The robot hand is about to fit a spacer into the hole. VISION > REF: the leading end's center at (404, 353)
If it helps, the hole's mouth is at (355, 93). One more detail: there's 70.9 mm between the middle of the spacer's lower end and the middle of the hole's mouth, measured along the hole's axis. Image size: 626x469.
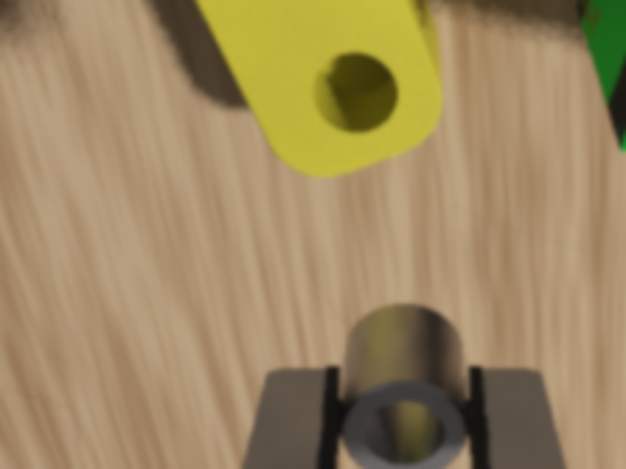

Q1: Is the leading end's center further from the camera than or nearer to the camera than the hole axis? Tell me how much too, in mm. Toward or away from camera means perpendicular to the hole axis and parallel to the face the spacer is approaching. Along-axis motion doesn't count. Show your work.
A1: Leading end at (404, 353), hole at (355, 93)
Gap along the axis ≈ 70.9 mm
Pushed straight in, it lands at (404, 90)
Its miss has a component of 5.9 px nearer to the camera
Scale that way ≈ 6.13 px/mm
Offset = 5.9 / 6.13 = 1.0 mm
So: 1.0 mm nearer
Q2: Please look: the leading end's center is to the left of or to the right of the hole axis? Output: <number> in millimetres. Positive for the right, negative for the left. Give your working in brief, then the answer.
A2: Leading end at (404, 353), hole at (355, 93)
Gap along the axis ≈ 70.9 mm
Pushed straight in, it lands at (404, 90)
Its miss has a component of 48.4 px to the right
Scale that way ≈ 6.44 px/mm
Offset = 48.4 / 6.44 = 7.5 mm
So: +7.5
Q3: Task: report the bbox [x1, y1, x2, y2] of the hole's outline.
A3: [312, 52, 398, 133]
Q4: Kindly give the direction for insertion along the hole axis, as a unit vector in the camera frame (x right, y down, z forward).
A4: [0.00, -0.62, 0.78]
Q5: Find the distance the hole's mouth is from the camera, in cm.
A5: 19.9 cm
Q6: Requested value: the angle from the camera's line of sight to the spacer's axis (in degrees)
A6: 35
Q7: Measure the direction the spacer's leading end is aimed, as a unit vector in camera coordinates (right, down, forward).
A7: [0.00, -0.62, 0.78]
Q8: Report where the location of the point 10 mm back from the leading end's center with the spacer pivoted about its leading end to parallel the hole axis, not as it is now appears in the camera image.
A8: (404, 408)
